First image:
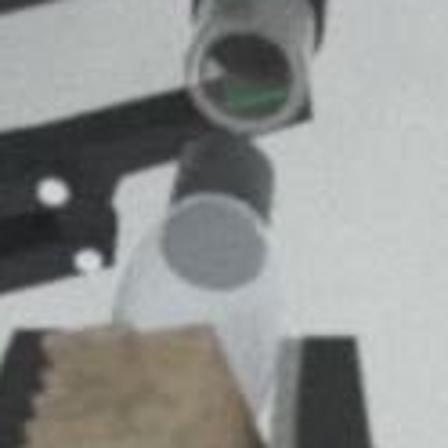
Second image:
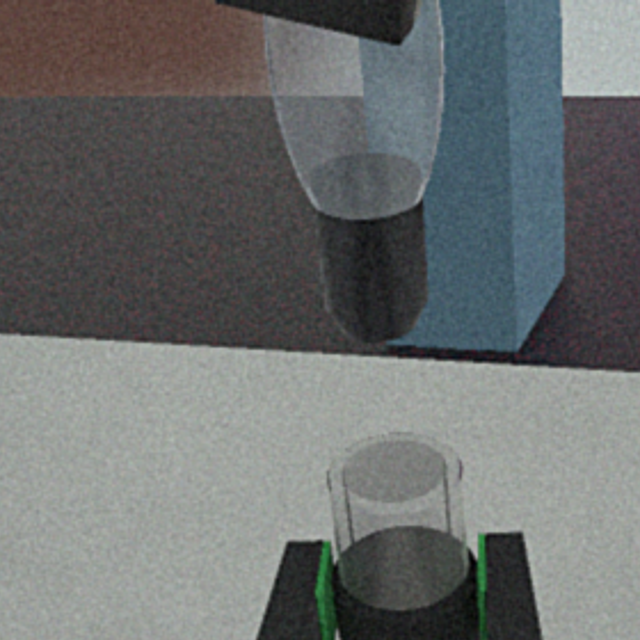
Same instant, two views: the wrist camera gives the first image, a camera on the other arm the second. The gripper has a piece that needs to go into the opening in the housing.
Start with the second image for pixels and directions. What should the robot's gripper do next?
It's lined up and straight, so push it straight in.
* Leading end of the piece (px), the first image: (229,161)
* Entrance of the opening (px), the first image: (246,77)
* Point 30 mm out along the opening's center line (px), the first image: (222,193)
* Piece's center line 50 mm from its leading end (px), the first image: (178,438)
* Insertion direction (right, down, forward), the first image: [0.00, -0.72, 0.69]
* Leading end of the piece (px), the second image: (378,323)
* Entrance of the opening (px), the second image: (394,470)
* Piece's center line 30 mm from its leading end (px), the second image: (357,80)
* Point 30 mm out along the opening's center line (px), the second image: (373,269)
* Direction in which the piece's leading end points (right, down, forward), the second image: [0.05, 0.77, 0.64]
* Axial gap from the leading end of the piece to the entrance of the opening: 22.6 mm
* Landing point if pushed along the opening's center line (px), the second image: (393,470)
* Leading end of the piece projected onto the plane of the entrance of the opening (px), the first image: (246,77)

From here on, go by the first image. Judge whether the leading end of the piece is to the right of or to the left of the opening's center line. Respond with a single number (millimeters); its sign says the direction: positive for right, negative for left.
0.0
